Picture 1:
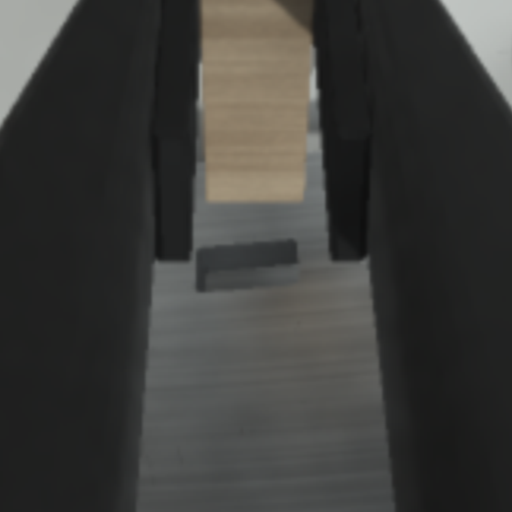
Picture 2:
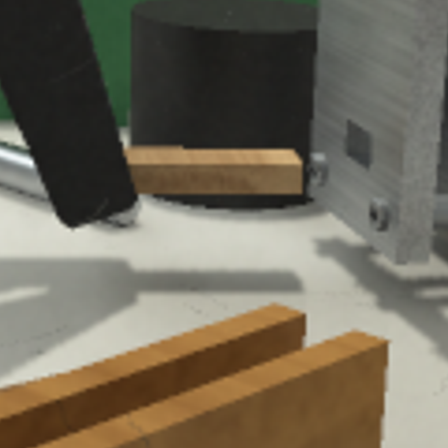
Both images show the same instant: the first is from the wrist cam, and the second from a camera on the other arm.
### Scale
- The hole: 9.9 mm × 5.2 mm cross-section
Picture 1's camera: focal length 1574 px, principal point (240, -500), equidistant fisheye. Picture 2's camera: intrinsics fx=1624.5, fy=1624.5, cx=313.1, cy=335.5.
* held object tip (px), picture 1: (254, 182)
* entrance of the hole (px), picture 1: (246, 265)
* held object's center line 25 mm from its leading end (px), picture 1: (256, 14)
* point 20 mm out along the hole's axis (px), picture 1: (207, 152)
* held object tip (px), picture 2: (297, 171)
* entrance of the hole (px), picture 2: (358, 144)
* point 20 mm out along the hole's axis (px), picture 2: (223, 148)
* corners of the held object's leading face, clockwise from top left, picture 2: (292, 148), (303, 164), (301, 194), (291, 178)
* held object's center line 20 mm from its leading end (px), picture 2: (156, 170)
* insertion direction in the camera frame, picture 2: [0.94, -0.07, 0.34]
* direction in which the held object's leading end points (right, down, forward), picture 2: [0.98, -0.01, 0.18]
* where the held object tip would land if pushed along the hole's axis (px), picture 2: (351, 169)
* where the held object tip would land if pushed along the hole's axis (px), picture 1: (268, 227)
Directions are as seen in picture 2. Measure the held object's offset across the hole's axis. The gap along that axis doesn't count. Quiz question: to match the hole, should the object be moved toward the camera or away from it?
Toward it
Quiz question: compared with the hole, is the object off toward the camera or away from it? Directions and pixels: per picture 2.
Away from it
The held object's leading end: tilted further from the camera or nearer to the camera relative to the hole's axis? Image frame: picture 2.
nearer
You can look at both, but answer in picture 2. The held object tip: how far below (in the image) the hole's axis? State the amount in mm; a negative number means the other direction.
3.5
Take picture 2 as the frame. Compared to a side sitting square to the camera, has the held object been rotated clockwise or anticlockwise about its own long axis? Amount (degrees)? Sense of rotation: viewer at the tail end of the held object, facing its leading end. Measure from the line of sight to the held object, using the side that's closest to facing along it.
Can't tell exactly from this view: probably between 29° clockwise and 2° clockwise. I'd look again from closer, or from another side.
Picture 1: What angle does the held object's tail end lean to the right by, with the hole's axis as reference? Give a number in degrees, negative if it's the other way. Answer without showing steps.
9
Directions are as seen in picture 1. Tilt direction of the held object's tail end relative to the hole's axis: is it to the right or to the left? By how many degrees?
right, 9°
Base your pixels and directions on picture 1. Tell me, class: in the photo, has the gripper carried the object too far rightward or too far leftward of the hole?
It has carried it too far rightward.
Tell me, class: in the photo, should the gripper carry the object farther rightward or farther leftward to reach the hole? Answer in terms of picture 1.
It should carry it farther leftward.
